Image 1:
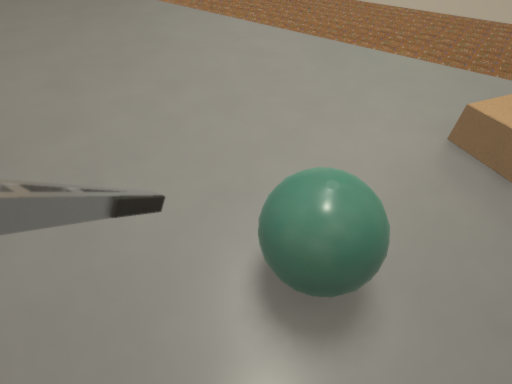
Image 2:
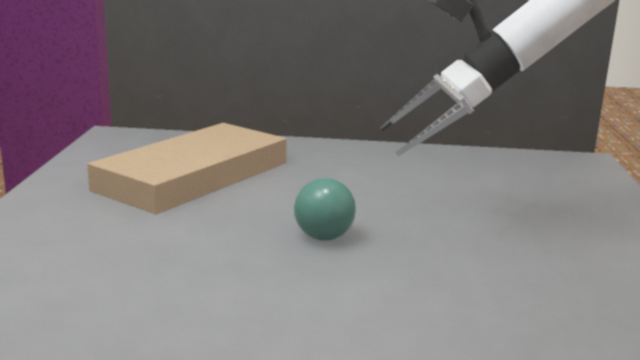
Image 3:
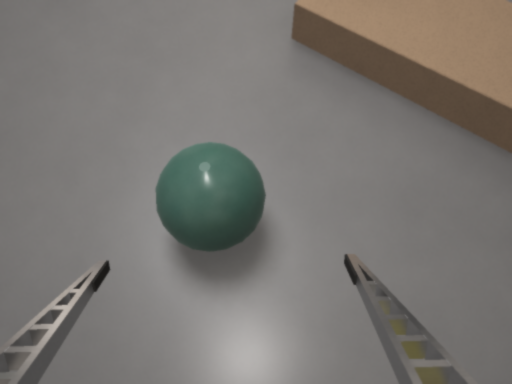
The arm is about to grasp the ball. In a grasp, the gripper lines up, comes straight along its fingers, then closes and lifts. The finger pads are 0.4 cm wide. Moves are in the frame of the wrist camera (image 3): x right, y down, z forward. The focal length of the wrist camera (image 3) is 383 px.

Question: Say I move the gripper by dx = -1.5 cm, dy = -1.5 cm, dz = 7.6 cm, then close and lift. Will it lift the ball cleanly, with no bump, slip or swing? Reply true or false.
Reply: false
